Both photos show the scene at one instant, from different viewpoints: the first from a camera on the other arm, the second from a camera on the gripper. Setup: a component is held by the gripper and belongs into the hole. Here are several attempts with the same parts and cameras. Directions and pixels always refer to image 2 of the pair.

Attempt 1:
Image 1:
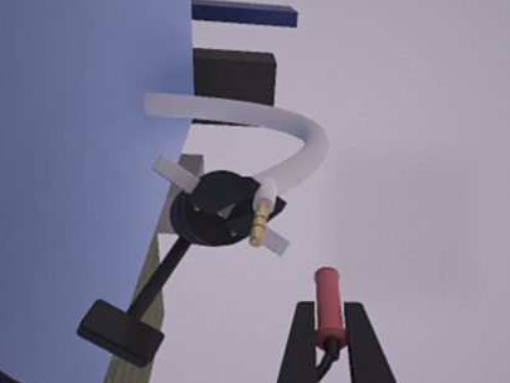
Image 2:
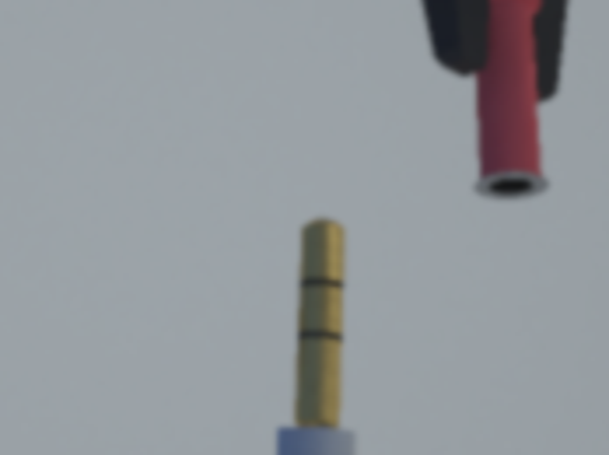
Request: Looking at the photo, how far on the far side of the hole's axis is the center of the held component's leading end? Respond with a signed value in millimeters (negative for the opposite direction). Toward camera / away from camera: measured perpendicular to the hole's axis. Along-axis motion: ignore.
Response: -17.1
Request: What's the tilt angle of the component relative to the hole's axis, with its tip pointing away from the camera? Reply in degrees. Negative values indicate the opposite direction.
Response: -4
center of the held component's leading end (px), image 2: (323, 223)
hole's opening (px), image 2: (510, 186)
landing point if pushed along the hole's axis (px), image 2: (324, 148)
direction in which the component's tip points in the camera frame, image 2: [0.07, -0.96, 0.29]

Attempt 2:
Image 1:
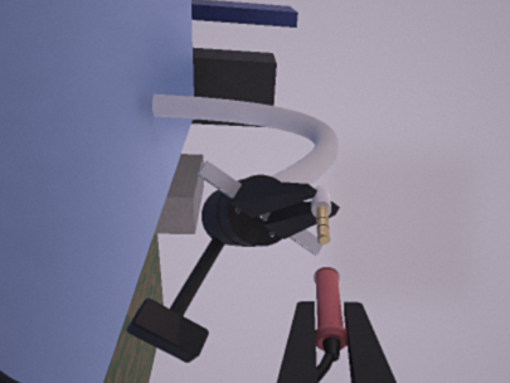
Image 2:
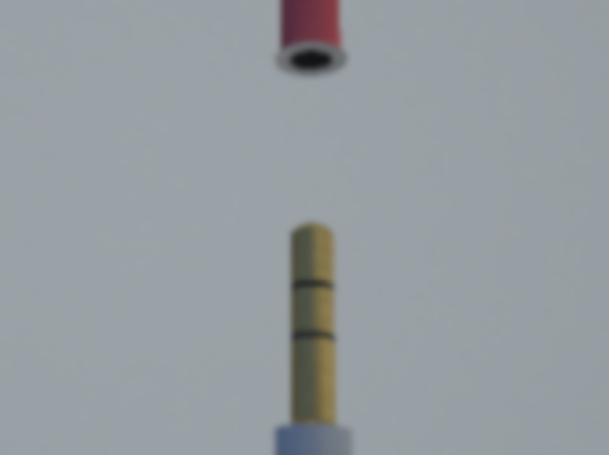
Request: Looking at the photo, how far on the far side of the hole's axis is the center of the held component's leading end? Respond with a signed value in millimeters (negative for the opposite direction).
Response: 0.0
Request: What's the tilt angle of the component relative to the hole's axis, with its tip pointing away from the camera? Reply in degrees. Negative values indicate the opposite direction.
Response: 0
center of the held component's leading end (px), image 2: (311, 227)
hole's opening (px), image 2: (310, 59)
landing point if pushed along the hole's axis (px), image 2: (310, 59)
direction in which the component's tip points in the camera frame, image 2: [0.04, -0.93, 0.35]

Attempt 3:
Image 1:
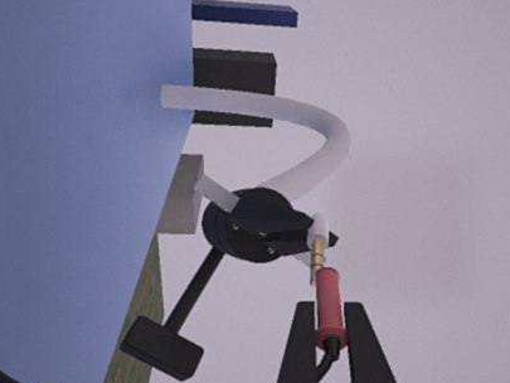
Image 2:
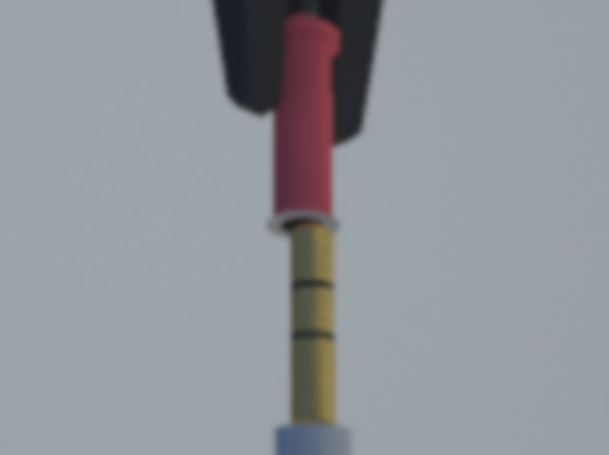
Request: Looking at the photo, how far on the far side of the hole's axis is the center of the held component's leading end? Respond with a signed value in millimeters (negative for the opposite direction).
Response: -7.3
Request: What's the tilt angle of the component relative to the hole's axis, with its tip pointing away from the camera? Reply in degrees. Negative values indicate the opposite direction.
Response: -3
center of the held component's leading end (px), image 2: (311, 227)
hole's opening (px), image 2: (302, 225)
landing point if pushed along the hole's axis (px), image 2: (311, 206)
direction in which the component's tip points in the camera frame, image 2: [0.04, -0.93, 0.35]

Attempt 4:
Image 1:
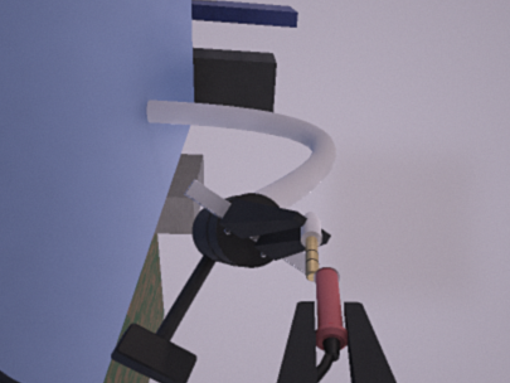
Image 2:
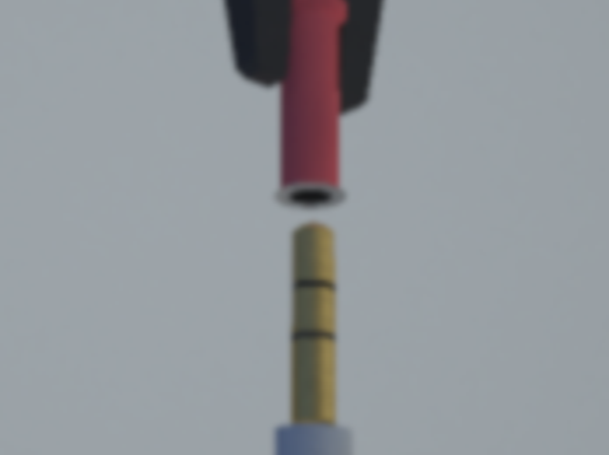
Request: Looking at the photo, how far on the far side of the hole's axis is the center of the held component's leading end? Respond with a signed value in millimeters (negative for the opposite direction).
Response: -8.9
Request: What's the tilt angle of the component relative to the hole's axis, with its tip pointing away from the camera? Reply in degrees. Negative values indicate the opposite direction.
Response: 0
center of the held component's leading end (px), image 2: (313, 227)
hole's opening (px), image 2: (310, 196)
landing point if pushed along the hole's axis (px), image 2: (312, 175)
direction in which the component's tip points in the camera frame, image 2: [0.05, -0.93, 0.35]
